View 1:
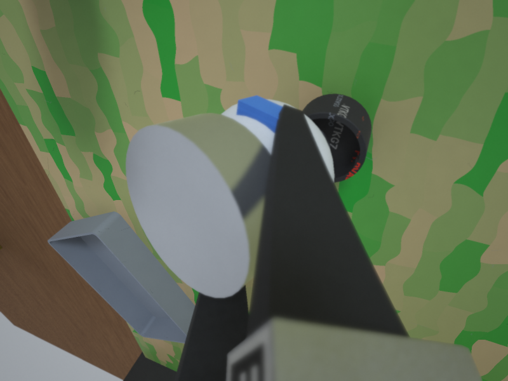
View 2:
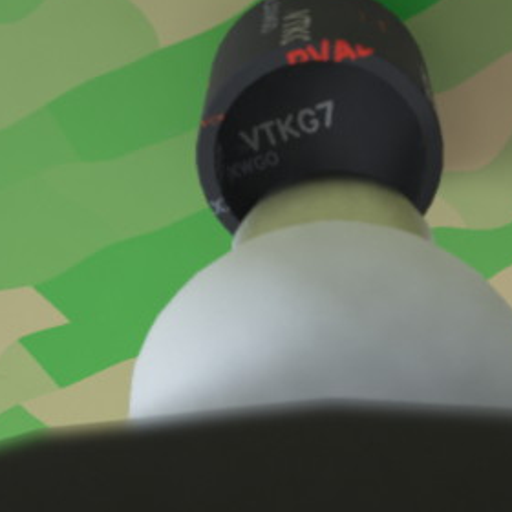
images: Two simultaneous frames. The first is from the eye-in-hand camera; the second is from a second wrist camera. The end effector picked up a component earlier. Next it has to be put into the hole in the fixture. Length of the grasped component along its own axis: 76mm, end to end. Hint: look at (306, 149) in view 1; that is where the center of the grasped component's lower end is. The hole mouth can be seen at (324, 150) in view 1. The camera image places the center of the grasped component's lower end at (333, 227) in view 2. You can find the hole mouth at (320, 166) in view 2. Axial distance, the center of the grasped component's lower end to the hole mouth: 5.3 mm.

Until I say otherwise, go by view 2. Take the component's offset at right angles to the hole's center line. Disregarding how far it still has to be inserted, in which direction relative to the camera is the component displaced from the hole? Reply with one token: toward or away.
away
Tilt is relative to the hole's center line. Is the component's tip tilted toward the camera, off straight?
Yes.
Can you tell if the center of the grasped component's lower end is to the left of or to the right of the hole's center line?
right
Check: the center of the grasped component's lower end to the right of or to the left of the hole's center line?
right
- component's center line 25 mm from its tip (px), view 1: (275, 166)
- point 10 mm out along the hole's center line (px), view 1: (319, 160)
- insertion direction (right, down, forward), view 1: [0.37, -0.58, 0.72]
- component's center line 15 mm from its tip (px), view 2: (334, 306)
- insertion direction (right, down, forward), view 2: [-0.01, -0.69, 0.73]
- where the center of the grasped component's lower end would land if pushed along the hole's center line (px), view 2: (332, 210)
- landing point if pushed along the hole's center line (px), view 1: (308, 144)
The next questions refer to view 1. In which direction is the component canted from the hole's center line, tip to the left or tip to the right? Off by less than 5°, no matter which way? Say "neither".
right
